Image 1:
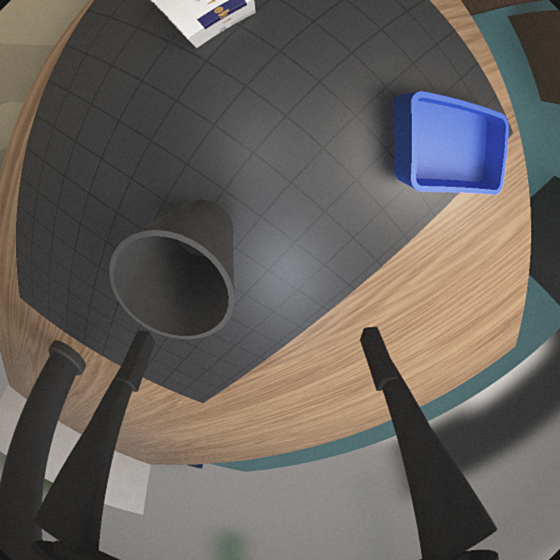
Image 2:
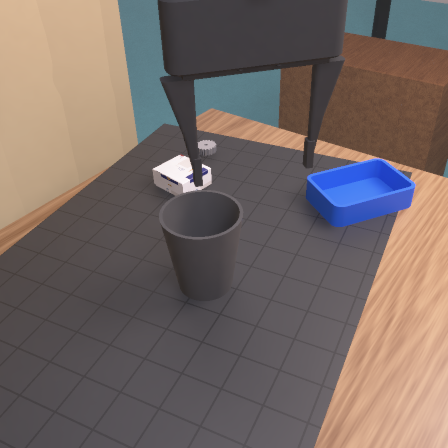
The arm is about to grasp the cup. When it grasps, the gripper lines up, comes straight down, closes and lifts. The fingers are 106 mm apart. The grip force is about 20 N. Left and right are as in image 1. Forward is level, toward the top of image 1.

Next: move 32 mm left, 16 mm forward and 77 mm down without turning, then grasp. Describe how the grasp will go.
A finger hits the cup on the way in.

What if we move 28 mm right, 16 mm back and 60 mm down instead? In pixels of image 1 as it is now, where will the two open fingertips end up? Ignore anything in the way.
(224, 290) and (368, 286)

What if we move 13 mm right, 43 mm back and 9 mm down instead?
(199, 369) and (361, 364)
